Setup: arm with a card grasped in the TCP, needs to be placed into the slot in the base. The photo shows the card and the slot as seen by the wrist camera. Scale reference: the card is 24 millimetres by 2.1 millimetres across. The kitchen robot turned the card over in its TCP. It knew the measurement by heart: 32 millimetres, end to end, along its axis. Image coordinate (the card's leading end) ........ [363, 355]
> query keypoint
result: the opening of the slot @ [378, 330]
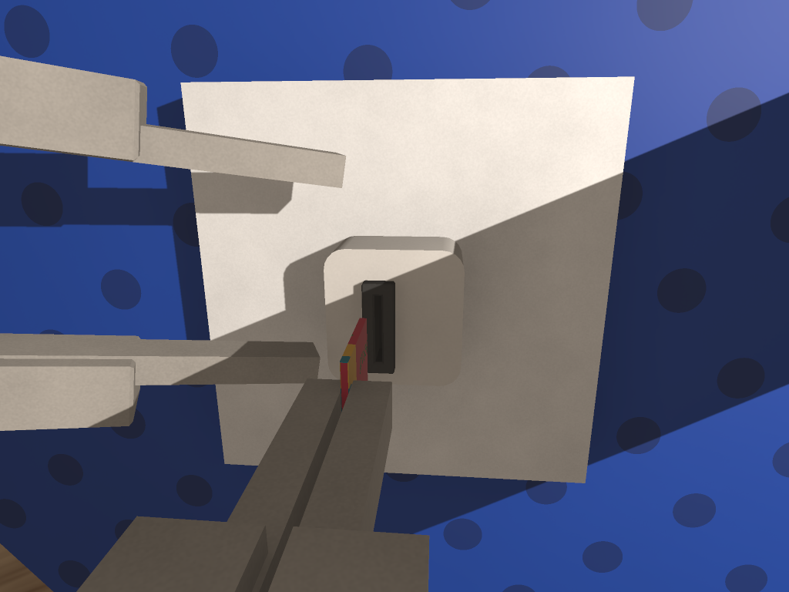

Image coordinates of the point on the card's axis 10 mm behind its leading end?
[358, 369]

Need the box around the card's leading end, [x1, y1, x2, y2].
[359, 317, 368, 392]

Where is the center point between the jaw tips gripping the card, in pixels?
[350, 402]

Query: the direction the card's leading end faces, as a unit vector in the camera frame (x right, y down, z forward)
[0.09, -0.29, 0.95]

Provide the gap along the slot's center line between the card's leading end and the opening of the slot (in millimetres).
24

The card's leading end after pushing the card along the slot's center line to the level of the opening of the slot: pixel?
[374, 327]
